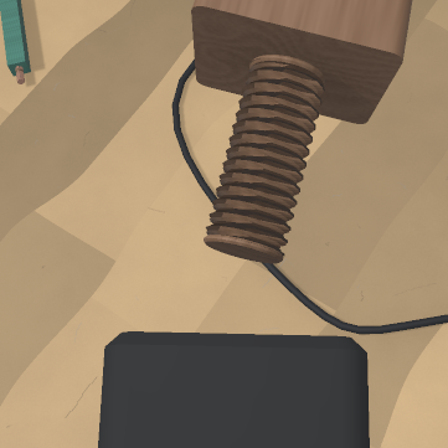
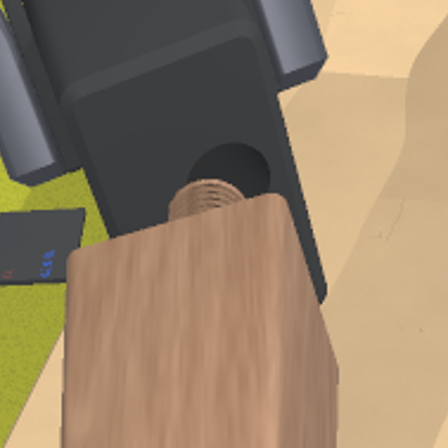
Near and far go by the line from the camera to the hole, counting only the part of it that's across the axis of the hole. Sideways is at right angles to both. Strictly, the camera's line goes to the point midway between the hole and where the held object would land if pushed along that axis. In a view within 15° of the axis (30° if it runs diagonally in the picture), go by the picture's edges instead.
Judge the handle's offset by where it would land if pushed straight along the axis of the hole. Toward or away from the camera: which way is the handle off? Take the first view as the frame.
Toward the camera
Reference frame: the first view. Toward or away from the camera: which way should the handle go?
Away from the camera
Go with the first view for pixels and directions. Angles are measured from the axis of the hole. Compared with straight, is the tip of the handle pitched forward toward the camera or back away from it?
The tip is pitched back away from the camera.
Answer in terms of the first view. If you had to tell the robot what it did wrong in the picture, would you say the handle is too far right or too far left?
I'd say it's too far right.
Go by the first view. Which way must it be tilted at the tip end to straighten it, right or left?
right
